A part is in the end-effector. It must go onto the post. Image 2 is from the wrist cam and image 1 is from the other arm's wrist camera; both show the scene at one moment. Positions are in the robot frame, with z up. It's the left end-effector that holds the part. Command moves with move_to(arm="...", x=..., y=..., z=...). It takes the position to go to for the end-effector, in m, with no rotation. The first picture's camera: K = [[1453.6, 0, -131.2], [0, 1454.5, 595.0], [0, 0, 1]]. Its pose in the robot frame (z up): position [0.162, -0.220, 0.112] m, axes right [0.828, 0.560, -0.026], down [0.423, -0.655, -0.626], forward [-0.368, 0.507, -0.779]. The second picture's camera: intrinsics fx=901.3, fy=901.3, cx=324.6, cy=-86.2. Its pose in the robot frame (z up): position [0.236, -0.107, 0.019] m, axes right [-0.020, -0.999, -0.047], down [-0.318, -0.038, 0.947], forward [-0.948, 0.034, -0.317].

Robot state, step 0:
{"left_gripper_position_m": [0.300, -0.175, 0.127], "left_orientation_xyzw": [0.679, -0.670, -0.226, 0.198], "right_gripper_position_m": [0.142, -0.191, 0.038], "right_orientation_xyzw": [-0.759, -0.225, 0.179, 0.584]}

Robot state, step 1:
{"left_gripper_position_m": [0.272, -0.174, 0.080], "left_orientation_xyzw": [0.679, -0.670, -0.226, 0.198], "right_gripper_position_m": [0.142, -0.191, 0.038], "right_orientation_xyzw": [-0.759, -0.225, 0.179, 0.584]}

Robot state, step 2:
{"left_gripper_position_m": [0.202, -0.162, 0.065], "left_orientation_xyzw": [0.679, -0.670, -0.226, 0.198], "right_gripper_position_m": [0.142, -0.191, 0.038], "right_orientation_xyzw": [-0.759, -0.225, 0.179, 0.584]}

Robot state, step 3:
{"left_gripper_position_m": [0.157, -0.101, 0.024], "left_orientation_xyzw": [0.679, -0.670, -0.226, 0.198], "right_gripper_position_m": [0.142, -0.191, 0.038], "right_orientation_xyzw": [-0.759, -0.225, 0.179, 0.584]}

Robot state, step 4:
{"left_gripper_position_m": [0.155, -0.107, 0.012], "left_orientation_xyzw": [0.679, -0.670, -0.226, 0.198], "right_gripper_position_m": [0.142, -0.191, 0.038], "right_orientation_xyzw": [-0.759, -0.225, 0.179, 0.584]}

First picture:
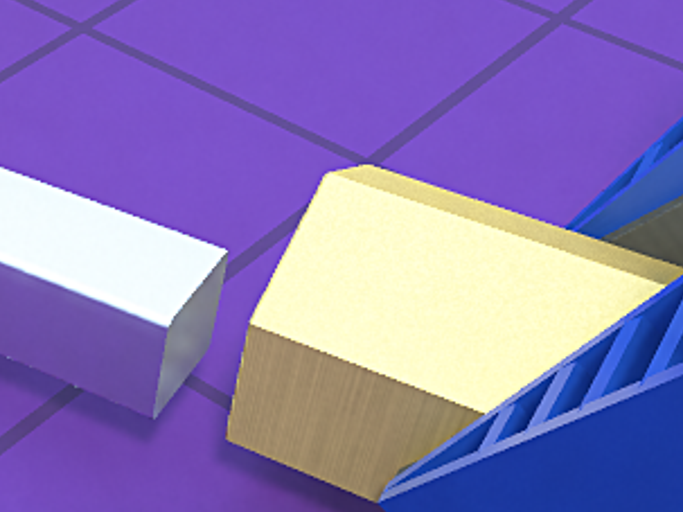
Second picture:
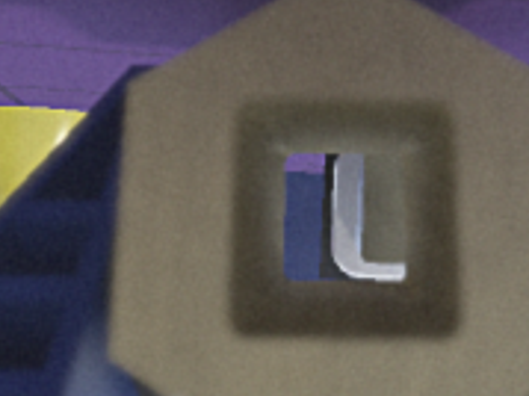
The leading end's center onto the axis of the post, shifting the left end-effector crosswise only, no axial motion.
move_to(arm="left", x=0.155, y=-0.115, z=0.011)
